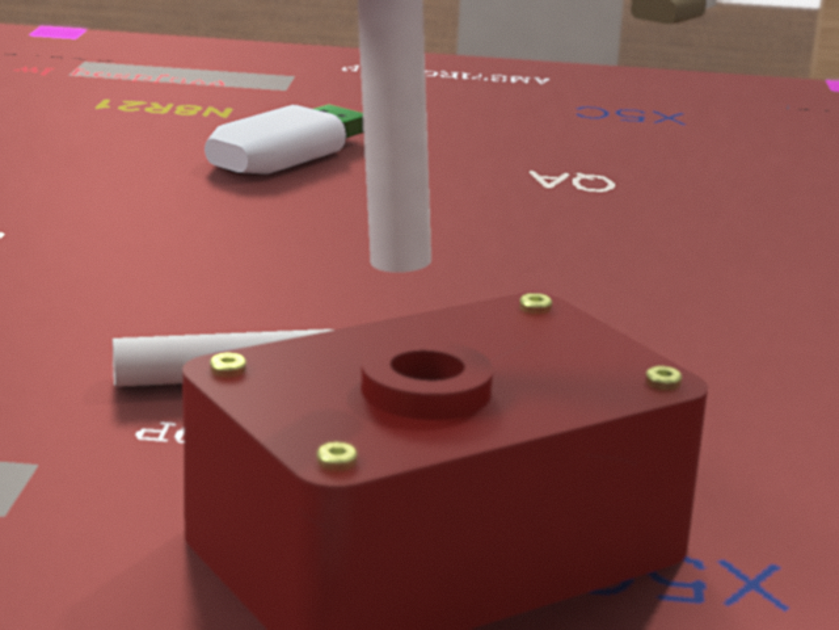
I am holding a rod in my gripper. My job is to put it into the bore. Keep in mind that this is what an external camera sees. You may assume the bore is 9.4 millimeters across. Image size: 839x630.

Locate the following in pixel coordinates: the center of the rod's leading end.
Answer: (401, 261)

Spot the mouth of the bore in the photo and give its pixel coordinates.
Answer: (427, 365)

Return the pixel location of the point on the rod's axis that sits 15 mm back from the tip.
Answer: (396, 144)

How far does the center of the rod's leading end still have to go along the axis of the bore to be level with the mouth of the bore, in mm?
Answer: 12.1 mm

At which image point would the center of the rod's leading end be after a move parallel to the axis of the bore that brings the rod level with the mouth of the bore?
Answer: (396, 351)

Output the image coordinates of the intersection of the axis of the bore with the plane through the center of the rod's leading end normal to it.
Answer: (432, 273)

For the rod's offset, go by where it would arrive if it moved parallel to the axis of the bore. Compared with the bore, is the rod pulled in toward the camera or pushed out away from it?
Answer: Pushed out

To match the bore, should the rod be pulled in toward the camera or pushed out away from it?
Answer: Pulled in

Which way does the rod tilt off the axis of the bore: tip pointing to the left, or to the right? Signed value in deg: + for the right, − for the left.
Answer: +5
